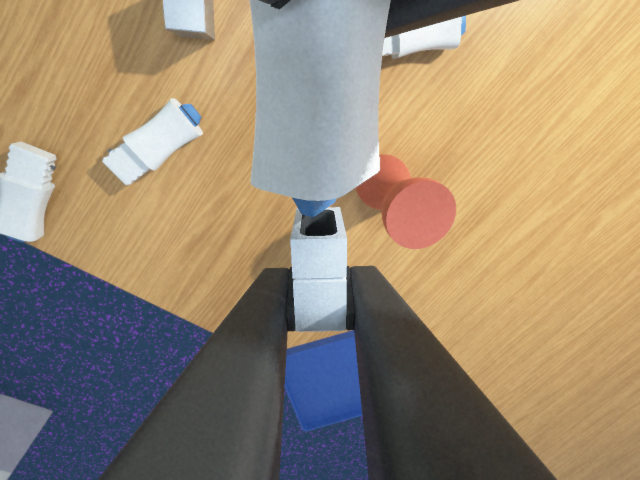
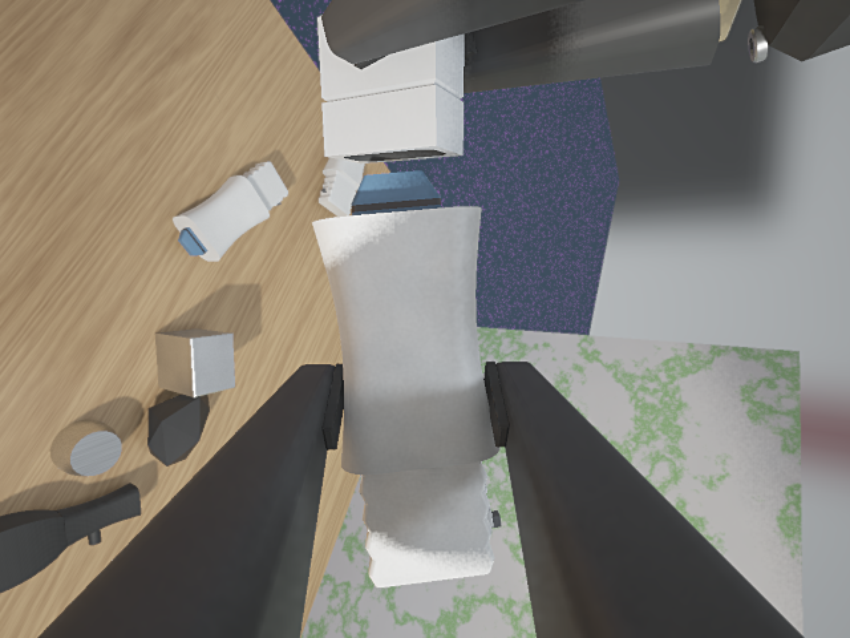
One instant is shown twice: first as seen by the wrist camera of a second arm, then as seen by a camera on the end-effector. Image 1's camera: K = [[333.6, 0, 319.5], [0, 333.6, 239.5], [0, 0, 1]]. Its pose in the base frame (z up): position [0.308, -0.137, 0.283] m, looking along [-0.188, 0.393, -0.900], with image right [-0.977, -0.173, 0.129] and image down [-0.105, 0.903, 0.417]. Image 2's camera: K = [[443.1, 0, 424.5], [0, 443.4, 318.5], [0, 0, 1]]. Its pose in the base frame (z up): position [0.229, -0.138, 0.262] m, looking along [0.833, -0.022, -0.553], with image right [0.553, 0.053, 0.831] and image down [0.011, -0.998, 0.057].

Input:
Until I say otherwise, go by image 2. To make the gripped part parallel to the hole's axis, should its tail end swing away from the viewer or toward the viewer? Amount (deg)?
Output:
5.8° away
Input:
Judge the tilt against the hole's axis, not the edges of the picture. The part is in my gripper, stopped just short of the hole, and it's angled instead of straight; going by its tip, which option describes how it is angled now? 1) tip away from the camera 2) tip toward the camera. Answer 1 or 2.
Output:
1
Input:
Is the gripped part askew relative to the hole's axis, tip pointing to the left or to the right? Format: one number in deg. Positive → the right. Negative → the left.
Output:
-4.5
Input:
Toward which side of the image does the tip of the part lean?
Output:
Left
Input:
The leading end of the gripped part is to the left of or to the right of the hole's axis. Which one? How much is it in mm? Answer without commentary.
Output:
0.2 mm left
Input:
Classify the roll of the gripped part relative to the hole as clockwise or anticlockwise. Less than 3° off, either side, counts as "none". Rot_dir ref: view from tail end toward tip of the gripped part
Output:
Clockwise
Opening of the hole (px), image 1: (318, 221)
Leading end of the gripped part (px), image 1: (318, 207)
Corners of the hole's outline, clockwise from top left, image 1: (305, 210), (331, 209), (335, 234), (302, 235)
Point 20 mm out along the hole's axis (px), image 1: (316, 133)
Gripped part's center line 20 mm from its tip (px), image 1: (321, 118)
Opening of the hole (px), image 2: (393, 155)
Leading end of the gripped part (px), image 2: (393, 174)
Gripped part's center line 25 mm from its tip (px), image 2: (406, 307)
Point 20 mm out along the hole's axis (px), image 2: (396, 263)
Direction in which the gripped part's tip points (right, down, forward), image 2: [-0.09, -0.99, -0.11]
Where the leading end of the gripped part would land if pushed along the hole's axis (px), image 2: (392, 155)
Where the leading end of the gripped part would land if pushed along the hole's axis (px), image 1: (318, 220)
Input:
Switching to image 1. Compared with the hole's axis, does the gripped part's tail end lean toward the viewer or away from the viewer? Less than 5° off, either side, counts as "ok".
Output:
Toward
